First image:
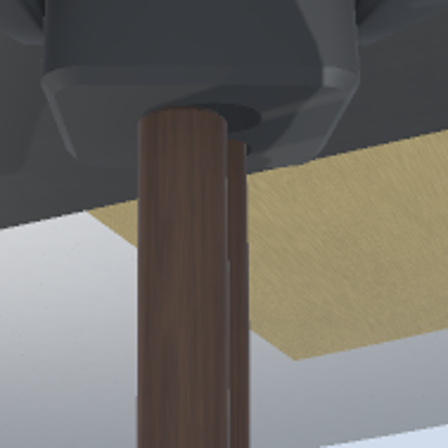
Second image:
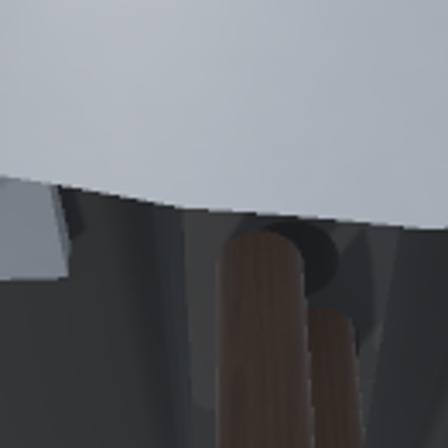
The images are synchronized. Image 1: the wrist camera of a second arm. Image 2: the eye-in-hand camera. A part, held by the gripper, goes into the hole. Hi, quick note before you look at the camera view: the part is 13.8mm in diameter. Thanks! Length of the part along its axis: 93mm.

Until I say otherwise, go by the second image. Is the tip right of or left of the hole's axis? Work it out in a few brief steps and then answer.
Tip at (260, 262), hole at (290, 260)
Gap along the axis ≈ 0.2 mm
Pushed straight in, it lands at (260, 261)
Its miss has a component of 30.2 px left
Scale that way ≈ 6.16 px/mm
Offset = 30.2 / 6.16 = 4.9 mm
So: Left
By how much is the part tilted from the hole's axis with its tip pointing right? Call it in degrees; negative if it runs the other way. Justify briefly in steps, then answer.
Tip at (260, 262)
30 mm back along its center line: (263, 378)
If it were straight, that would be at (263, 378)
The difference has a component of 0.0 px left
At about 6.84 px/mm, that's 0.0 / 6.84 = 0.0 mm
Its back end leans asin(0.0 / 30) = 0° that way
So: 0
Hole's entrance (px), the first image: (212, 119)
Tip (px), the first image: (182, 118)
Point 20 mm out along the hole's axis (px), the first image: (214, 242)
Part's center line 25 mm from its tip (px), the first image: (182, 274)
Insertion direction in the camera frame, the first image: [0.00, -0.97, 0.25]
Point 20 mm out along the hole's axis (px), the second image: (294, 334)
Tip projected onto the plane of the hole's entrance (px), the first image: (182, 117)
